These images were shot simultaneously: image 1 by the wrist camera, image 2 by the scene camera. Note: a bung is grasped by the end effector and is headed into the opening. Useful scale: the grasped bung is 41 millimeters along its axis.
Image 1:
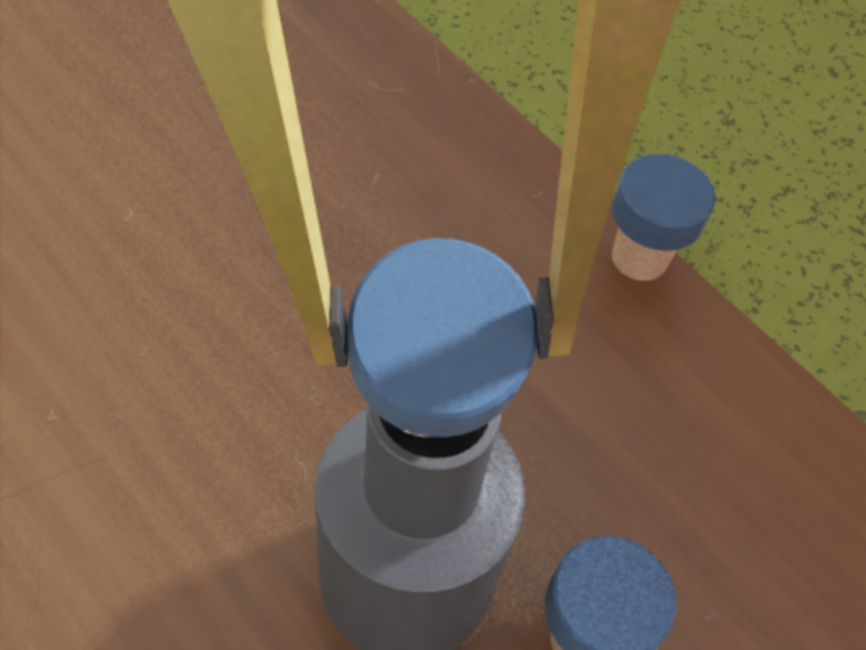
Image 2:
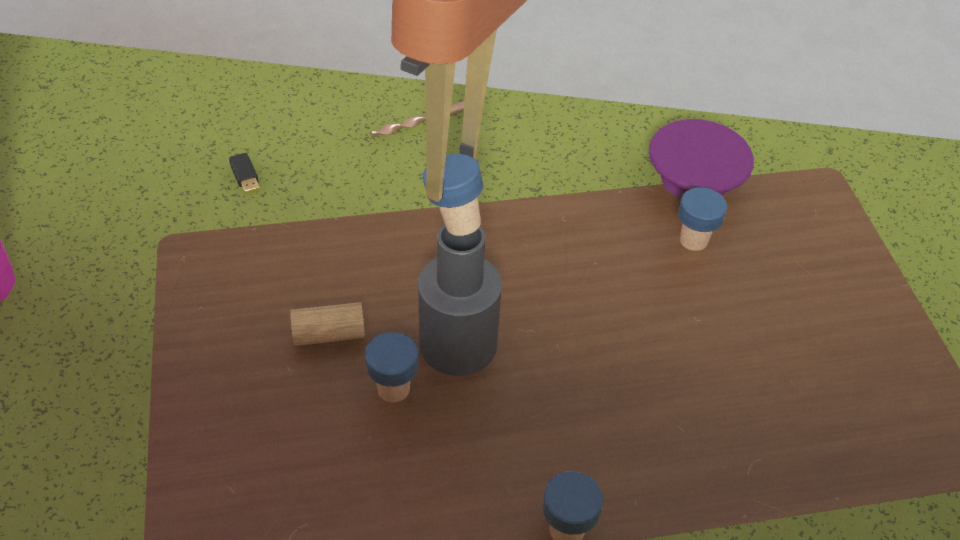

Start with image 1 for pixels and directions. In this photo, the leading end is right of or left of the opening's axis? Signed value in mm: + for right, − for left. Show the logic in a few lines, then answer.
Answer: Leading end at (427, 387), opening at (434, 406)
Gap along the axis ≈ 8.7 mm
Pushed straight in, it lands at (424, 406)
Its miss has a component of 10.5 px left
Scale that way ≈ 4.48 px/mm
Offset = 10.5 / 4.48 = 2.3 mm
=> -2.3
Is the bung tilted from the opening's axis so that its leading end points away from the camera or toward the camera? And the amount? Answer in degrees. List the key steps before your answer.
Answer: If it were straight, the bung would be seen about 30° from end-on
It's seen about 16° from end-on
Its top leans 30 - 16 = 14° toward the camera, so its leading end points away from the camera
=> 14° away
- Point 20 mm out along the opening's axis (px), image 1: (442, 361)
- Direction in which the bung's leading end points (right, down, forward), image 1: [-0.08, 0.33, 0.94]
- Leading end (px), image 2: (463, 224)
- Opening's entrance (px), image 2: (461, 236)
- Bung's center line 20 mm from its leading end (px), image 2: (457, 198)
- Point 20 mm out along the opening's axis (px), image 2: (461, 213)
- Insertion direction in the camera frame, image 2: [-0.03, 0.66, 0.75]
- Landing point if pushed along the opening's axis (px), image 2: (463, 233)
